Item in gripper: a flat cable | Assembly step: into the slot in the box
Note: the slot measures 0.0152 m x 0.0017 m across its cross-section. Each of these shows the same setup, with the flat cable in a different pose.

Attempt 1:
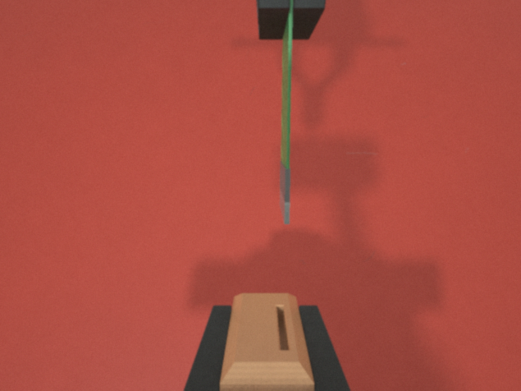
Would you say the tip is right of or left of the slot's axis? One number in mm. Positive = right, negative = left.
0
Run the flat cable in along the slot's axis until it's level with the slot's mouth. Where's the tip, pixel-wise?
(282, 324)

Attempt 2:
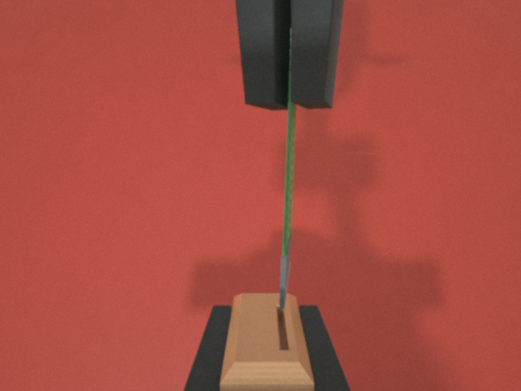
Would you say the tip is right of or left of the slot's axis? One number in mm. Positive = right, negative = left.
1
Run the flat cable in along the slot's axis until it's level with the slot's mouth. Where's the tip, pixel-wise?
(284, 338)

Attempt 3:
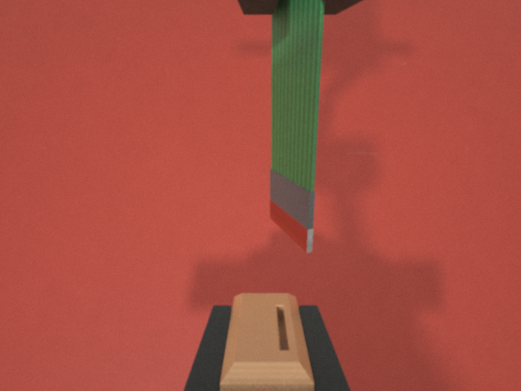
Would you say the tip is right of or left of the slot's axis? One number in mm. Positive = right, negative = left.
1
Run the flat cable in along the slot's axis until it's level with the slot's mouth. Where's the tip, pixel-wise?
(286, 351)

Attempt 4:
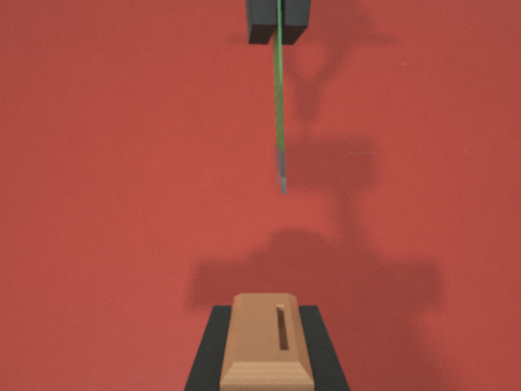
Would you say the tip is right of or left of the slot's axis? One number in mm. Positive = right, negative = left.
-1
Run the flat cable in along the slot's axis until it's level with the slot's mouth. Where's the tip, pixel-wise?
(279, 286)

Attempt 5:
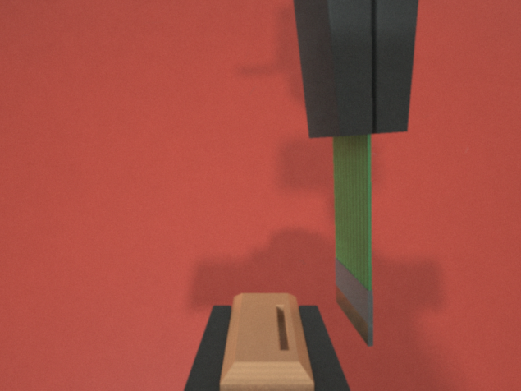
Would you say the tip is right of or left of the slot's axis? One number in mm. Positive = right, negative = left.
14
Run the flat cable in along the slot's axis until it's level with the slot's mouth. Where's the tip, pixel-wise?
(350, 351)
